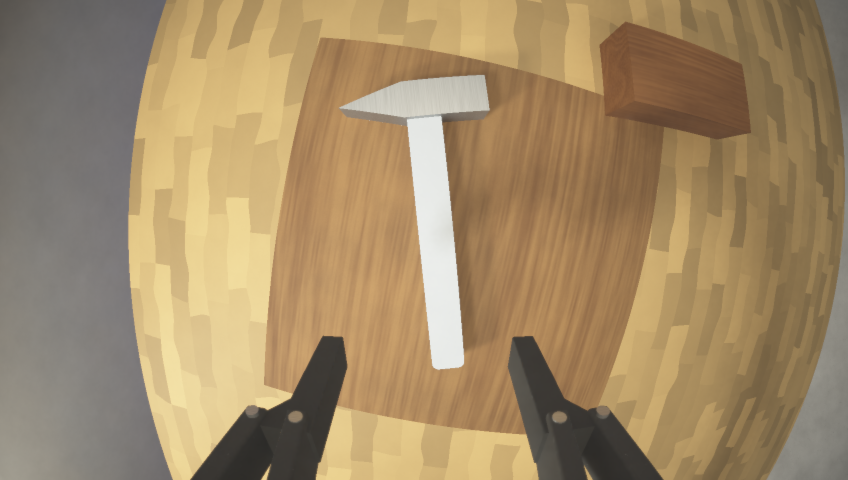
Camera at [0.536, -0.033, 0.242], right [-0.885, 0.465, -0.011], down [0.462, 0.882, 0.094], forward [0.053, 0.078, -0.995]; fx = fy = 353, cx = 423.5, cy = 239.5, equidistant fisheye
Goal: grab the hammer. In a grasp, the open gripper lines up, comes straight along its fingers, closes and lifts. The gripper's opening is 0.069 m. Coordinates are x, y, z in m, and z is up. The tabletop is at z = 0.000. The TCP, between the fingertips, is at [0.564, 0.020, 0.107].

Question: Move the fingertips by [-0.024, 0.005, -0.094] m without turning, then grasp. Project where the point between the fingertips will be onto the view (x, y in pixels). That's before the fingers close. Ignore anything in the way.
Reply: [463, 287]

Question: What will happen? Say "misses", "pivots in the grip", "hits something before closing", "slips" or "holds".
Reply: pivots in the grip
